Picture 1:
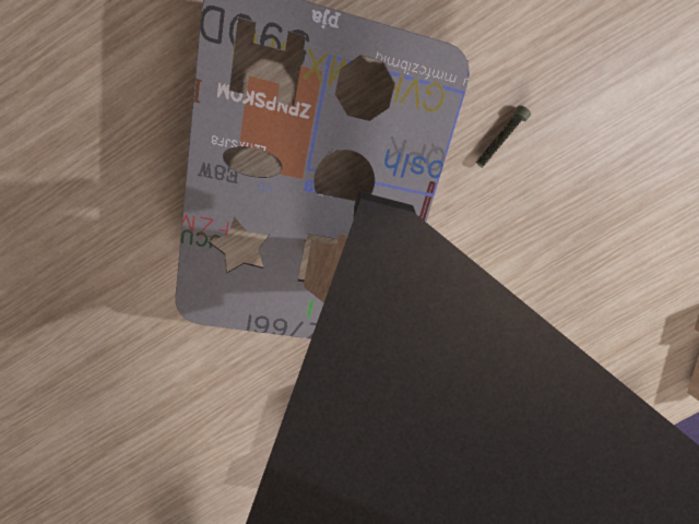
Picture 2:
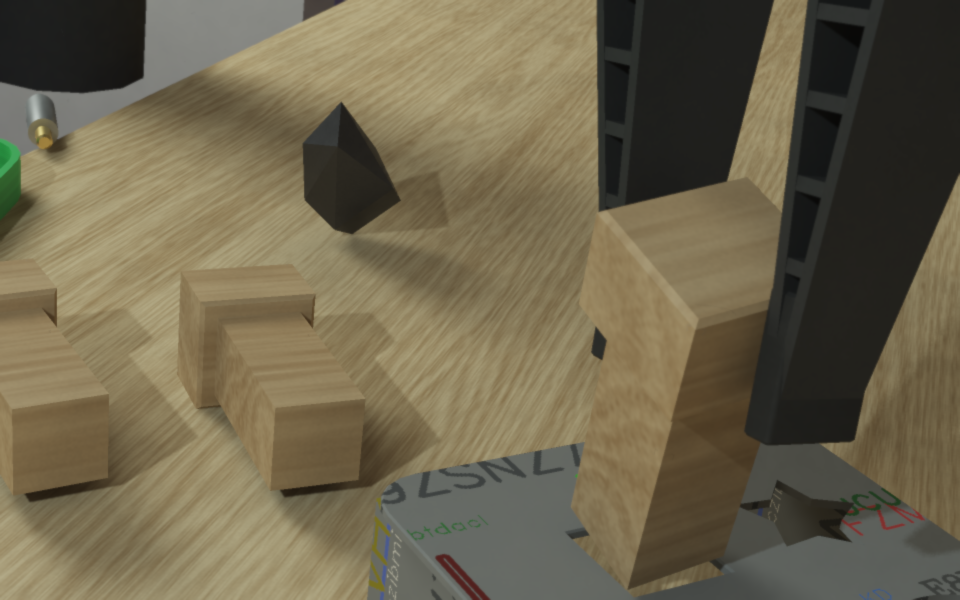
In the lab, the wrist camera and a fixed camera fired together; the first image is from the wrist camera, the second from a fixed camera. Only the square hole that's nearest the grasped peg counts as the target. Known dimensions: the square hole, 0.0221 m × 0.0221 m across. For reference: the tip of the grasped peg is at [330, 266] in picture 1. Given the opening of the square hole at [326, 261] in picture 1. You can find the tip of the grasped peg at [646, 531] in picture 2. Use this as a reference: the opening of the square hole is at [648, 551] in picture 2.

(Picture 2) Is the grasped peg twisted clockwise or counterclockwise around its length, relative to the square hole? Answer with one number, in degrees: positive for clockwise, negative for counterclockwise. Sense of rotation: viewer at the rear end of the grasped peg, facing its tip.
1.2
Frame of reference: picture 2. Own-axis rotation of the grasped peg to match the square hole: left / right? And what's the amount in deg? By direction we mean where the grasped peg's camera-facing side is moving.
1.2 deg right
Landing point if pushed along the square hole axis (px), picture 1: [329, 262]
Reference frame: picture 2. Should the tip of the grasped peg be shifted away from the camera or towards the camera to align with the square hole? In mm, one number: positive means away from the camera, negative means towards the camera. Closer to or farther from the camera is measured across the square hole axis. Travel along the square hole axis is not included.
0.6
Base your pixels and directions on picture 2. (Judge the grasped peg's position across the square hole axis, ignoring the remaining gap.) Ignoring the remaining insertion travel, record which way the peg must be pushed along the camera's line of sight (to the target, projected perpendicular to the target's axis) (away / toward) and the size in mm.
Away, 0.6 mm
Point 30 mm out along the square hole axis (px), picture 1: [333, 290]
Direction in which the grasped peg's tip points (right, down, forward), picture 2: [-0.10, 0.75, 0.66]
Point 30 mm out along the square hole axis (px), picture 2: [674, 408]
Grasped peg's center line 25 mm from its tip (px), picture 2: [671, 437]
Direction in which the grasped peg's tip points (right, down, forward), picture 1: [-0.33, -0.12, 0.94]
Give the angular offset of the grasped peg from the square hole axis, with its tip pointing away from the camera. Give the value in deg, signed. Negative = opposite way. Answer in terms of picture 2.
17.7
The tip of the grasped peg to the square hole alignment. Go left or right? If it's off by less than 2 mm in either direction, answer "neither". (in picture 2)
neither
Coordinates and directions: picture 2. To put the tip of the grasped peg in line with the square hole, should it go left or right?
Right
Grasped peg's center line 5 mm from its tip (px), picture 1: [333, 268]
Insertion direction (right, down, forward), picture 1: [-0.13, -0.36, 0.92]
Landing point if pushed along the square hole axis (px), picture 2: [642, 552]
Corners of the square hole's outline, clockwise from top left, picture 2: [567, 532], [661, 511], [732, 571], [634, 595]
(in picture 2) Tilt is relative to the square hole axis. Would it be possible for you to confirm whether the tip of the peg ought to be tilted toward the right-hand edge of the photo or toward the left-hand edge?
It ought to be tilted toward the right-hand edge.
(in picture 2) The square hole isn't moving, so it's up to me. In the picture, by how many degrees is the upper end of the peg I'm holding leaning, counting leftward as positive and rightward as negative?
-3.5°
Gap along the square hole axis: 4.5 mm
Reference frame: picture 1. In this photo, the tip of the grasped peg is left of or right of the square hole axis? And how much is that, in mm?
1.0 mm right
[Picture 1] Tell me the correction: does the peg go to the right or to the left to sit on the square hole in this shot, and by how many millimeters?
To the left, 1.0 millimeters
